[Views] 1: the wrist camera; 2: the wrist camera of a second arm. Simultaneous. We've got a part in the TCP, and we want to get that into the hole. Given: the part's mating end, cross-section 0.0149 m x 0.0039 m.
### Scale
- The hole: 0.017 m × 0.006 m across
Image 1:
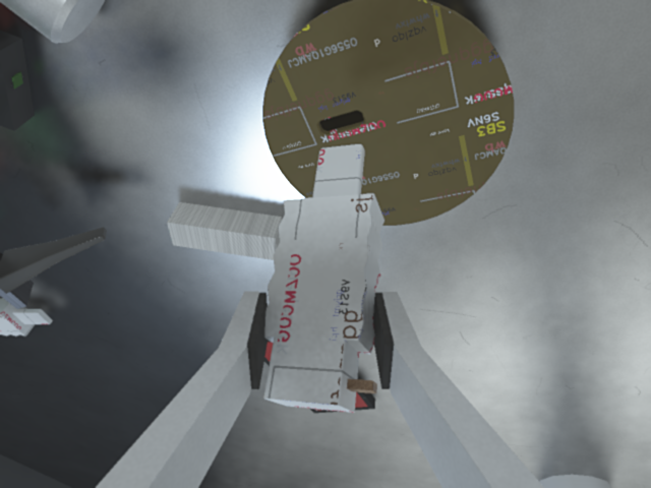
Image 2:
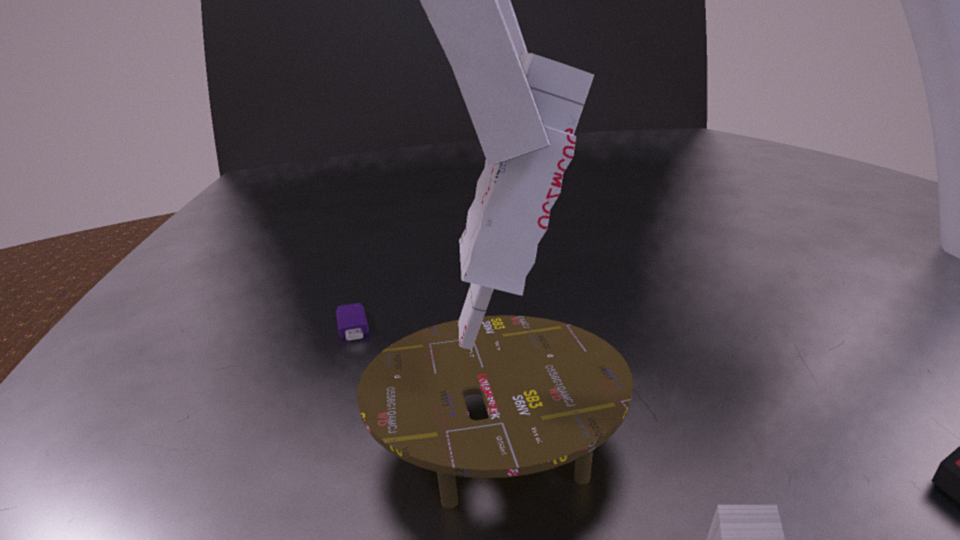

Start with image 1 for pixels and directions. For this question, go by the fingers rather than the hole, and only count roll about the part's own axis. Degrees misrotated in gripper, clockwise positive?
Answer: -18°
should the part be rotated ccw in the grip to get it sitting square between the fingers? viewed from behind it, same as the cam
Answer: no
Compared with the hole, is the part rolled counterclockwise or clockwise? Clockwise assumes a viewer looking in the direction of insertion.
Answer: clockwise
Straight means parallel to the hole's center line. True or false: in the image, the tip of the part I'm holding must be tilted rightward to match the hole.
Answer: True
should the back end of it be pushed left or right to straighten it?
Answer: left
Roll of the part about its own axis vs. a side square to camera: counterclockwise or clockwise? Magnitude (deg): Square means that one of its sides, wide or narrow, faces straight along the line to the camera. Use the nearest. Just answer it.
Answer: 20 deg counterclockwise
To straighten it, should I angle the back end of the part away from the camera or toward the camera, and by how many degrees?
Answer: Toward the camera, 20 degrees
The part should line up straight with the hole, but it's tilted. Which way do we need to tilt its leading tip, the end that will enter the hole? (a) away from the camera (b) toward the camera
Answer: a
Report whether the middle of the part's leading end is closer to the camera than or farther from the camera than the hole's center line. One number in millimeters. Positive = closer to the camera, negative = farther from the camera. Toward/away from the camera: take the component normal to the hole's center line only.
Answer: 3
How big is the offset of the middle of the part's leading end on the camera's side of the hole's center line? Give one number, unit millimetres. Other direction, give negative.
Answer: 3
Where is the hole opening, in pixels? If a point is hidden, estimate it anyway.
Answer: (341, 123)
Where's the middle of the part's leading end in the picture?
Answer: (342, 149)
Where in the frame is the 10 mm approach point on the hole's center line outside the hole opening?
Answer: (337, 137)
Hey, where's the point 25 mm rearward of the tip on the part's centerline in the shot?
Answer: (333, 216)
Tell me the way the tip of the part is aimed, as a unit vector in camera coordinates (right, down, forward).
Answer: [0.12, -0.90, 0.43]
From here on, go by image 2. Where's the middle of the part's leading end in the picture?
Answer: (465, 335)
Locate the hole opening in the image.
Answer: (476, 402)
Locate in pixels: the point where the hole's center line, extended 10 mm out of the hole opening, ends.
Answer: (473, 374)
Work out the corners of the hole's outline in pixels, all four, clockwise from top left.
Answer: (462, 388), (480, 385), (491, 417), (470, 420)
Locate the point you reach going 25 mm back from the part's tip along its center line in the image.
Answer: (490, 259)
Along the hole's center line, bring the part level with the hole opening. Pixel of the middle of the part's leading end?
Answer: (470, 396)
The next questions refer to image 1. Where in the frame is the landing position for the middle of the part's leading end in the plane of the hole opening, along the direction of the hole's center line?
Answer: (349, 117)
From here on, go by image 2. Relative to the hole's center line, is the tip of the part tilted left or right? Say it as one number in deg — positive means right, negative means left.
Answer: -20
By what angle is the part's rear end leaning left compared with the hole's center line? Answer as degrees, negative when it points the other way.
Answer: -20
